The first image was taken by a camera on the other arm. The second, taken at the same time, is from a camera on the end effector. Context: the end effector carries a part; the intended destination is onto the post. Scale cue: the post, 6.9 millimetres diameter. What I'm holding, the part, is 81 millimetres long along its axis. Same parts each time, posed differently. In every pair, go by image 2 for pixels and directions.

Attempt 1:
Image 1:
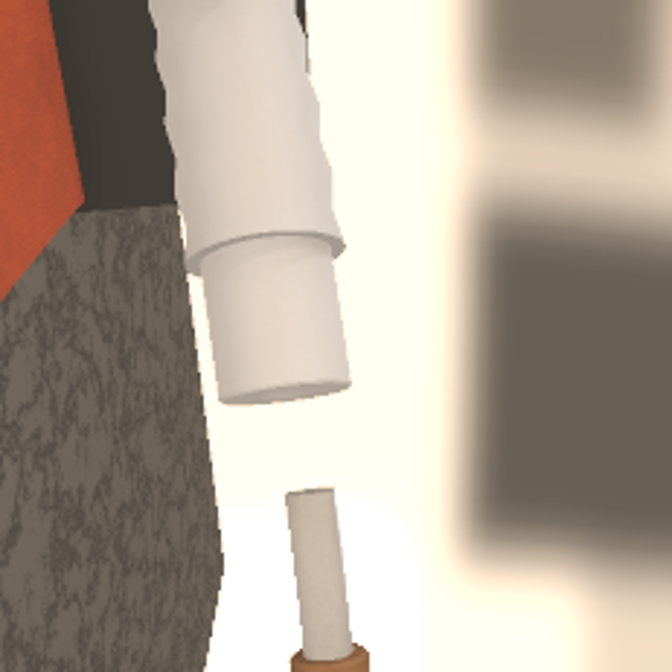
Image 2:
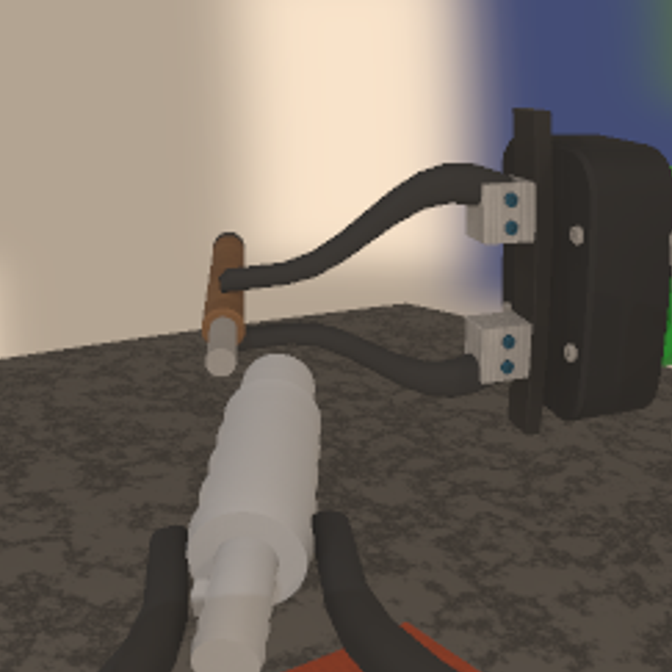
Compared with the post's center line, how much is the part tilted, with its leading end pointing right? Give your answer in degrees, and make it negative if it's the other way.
6

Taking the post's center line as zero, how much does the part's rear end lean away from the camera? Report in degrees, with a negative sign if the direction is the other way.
1
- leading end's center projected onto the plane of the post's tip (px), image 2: (276, 364)

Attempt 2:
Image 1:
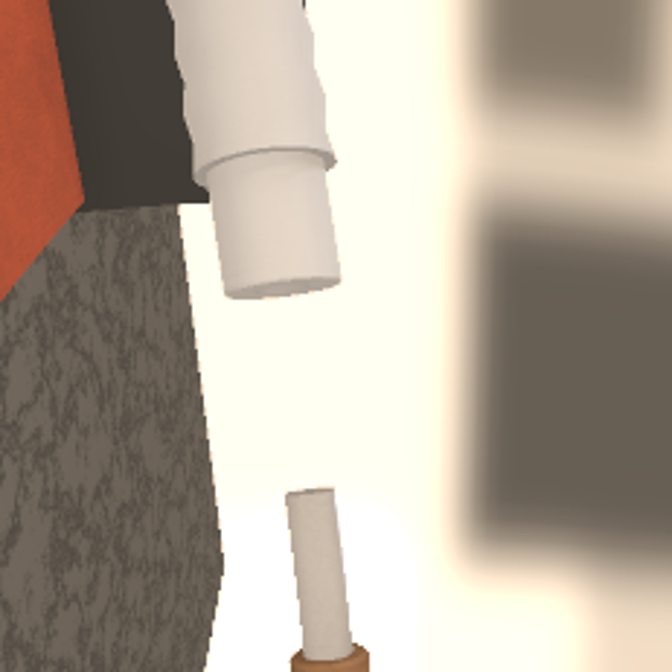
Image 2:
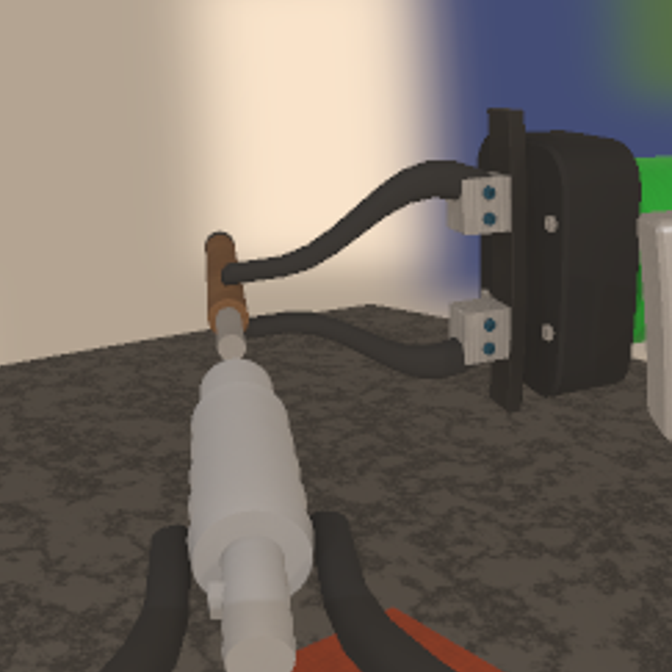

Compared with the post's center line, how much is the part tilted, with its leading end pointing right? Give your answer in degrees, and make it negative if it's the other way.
0

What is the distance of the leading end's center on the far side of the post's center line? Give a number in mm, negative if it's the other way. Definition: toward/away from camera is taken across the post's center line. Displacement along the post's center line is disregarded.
0.0

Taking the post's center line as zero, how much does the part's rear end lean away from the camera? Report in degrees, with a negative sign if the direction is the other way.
0
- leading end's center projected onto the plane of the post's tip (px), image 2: (231, 348)

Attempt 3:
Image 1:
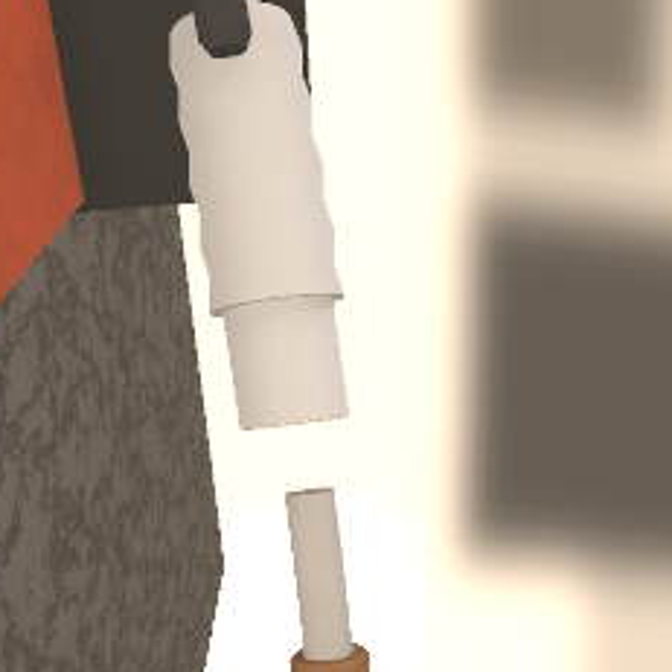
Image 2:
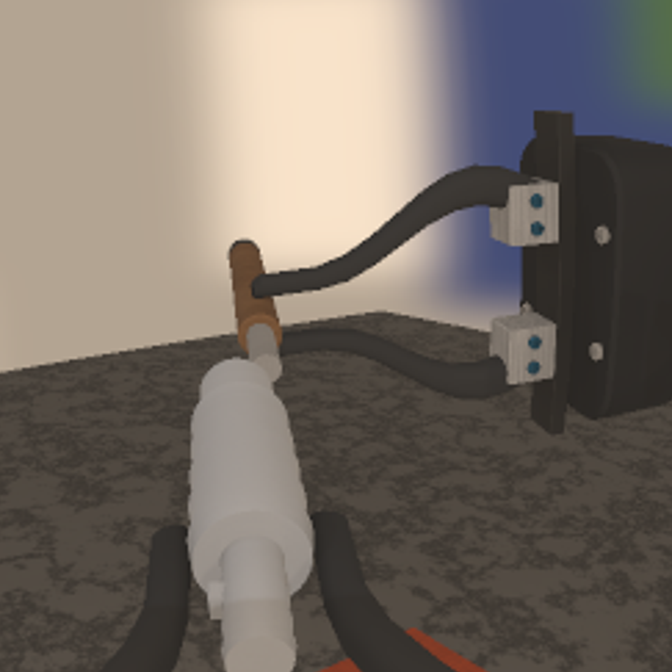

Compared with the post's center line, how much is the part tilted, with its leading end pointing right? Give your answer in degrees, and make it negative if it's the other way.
-1

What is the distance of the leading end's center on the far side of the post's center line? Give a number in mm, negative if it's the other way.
0.7

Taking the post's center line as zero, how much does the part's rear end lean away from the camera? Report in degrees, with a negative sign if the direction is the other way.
1
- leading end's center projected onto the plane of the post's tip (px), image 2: (235, 376)

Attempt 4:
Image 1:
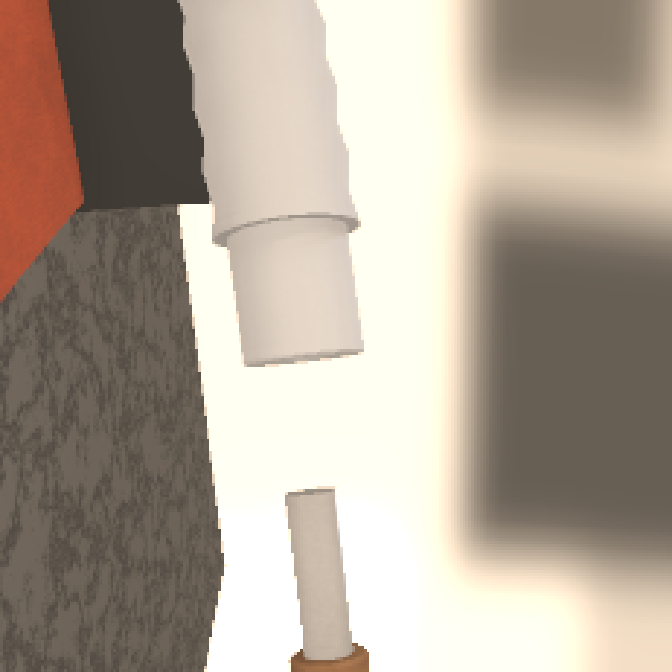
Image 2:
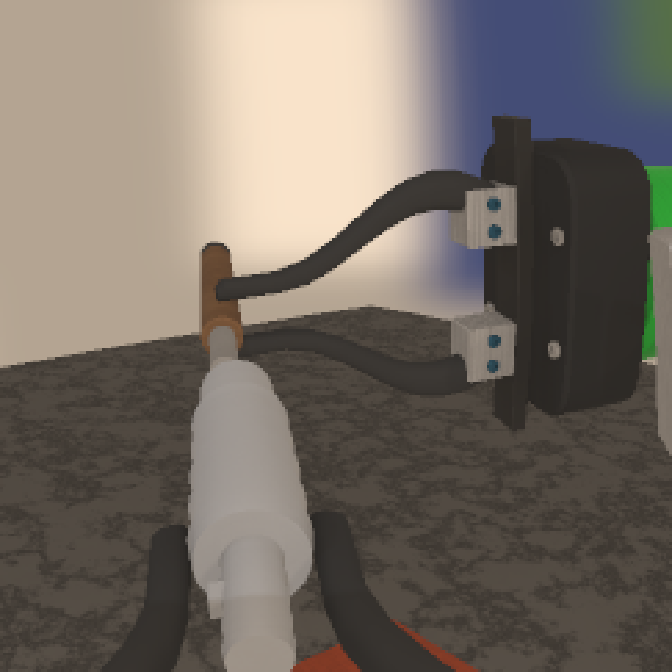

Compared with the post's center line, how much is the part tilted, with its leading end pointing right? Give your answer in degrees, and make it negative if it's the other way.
0

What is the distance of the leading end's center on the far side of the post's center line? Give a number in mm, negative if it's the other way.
-1.4

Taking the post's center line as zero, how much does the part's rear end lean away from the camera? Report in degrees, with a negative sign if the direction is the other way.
0
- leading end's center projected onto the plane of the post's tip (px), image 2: (233, 363)

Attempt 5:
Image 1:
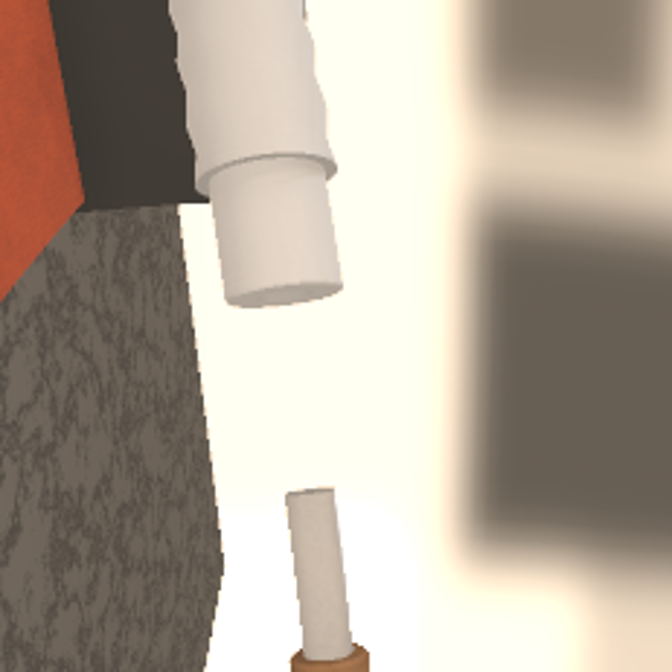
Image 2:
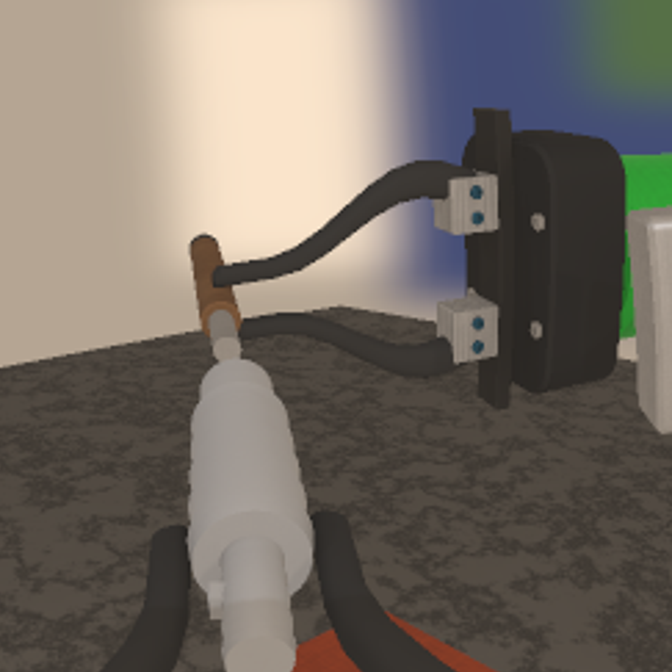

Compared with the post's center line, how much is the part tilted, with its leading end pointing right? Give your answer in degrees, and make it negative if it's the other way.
2

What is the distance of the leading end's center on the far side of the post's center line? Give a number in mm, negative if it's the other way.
0.0
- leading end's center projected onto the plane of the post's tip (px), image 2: (227, 350)

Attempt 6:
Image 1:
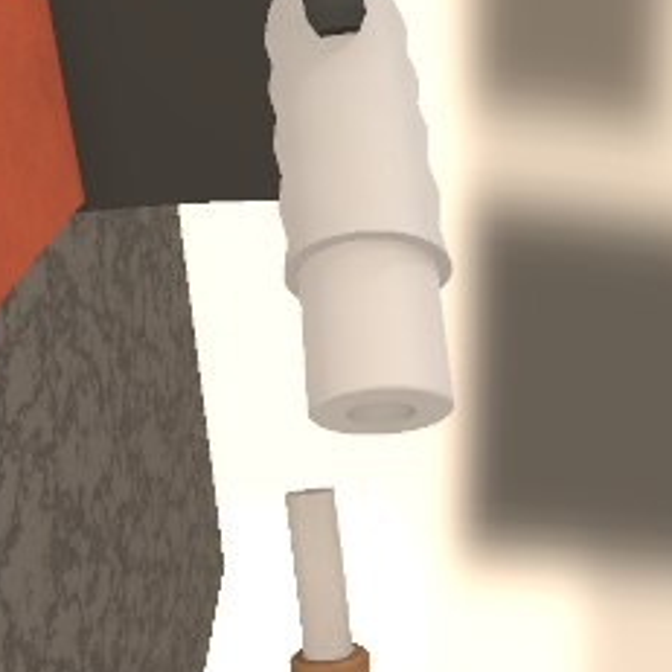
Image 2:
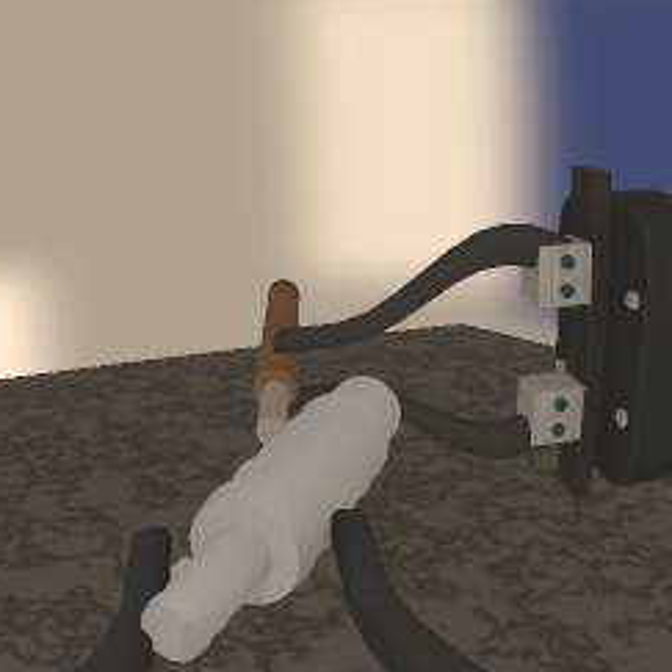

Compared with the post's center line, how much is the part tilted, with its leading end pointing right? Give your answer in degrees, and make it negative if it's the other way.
20

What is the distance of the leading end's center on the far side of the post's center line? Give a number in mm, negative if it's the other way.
-9.0

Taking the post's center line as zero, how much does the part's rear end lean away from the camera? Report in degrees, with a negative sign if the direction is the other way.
-4
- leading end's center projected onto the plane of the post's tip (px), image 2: (362, 392)
